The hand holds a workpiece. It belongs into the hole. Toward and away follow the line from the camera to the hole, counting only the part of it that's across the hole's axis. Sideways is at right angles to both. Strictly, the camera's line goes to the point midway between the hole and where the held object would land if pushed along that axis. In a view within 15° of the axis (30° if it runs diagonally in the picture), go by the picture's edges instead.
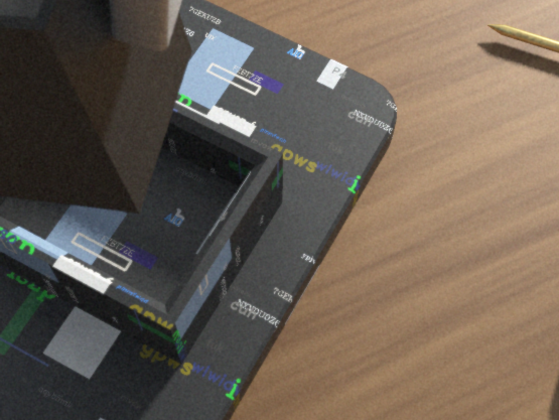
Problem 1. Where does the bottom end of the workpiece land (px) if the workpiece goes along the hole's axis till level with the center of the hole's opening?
(83, 214)
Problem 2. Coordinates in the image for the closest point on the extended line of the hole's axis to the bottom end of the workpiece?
(76, 74)
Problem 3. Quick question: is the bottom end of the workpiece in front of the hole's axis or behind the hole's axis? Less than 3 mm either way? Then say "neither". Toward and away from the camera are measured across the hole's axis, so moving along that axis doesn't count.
In front
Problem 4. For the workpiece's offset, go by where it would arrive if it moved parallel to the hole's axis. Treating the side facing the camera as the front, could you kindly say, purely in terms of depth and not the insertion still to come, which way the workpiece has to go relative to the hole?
Toward the back
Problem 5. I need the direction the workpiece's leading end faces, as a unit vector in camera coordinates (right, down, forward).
[0.10, 0.48, 0.87]
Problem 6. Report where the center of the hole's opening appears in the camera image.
(110, 176)
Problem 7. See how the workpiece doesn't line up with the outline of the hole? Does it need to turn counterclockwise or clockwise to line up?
clockwise
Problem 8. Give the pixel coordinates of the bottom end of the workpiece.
(42, 117)
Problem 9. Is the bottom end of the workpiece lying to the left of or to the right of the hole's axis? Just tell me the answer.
Left
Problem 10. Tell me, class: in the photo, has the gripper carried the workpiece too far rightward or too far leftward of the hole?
It has carried it too far leftward.
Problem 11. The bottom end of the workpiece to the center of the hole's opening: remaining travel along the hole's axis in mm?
36.9 mm
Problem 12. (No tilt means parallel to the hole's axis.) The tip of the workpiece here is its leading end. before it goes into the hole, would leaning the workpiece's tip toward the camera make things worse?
yes
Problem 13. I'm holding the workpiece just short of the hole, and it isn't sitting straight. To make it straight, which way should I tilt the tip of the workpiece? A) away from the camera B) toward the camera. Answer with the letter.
A
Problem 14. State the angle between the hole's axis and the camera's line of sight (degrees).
29°
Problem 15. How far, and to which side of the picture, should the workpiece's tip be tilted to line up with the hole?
5° to the left
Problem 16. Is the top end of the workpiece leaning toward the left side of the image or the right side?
Left side
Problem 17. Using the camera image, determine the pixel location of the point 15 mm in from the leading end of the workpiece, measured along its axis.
(8, 59)
